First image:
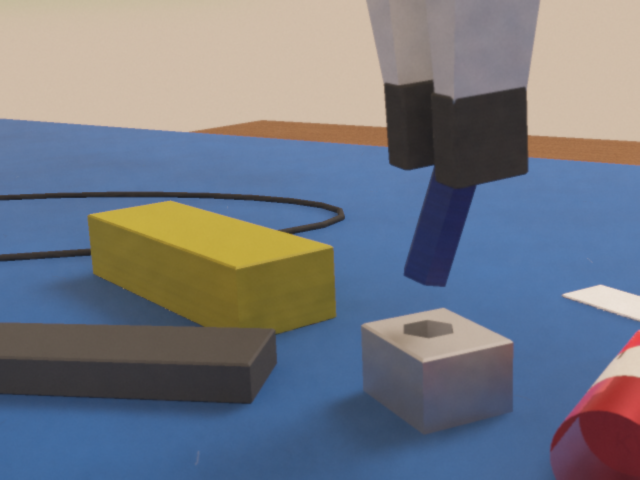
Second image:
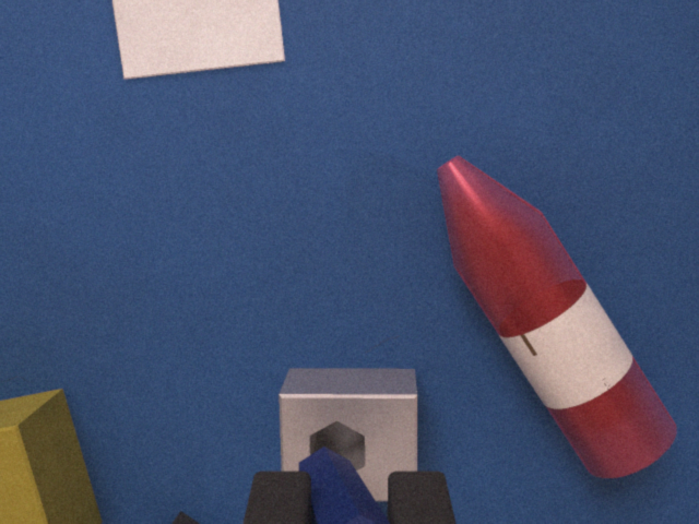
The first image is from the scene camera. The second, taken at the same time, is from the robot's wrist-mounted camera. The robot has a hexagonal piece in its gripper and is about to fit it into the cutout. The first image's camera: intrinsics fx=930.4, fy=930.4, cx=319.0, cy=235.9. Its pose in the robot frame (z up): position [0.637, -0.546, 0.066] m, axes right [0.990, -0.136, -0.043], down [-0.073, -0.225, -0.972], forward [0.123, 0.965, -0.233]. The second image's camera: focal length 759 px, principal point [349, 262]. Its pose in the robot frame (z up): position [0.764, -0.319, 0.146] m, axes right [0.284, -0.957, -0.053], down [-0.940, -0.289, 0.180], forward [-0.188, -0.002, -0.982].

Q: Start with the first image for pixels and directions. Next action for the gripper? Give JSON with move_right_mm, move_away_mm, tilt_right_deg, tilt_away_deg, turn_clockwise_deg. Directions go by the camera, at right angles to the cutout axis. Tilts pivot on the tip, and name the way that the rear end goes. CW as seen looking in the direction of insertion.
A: {"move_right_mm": 0.7, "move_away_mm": -1.6, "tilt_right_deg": -17, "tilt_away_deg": 3, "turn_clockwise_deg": -1}
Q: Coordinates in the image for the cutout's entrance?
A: [428, 328]
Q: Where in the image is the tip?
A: [424, 277]
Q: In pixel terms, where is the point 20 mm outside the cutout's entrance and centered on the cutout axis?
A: [426, 251]
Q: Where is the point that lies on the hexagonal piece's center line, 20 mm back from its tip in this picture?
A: [446, 202]
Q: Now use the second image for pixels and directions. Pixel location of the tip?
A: [324, 476]
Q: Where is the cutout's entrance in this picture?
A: [337, 450]
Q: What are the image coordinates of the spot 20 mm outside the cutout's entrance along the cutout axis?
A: [330, 494]
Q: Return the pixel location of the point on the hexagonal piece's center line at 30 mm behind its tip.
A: [342, 517]
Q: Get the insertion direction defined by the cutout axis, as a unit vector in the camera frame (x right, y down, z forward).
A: [0.05, -0.18, 0.98]
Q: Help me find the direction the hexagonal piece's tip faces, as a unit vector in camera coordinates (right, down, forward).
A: [-0.13, 0.05, 0.99]
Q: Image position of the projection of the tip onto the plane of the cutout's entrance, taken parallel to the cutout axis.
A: [329, 449]
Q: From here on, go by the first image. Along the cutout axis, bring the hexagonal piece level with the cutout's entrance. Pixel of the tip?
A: [425, 326]
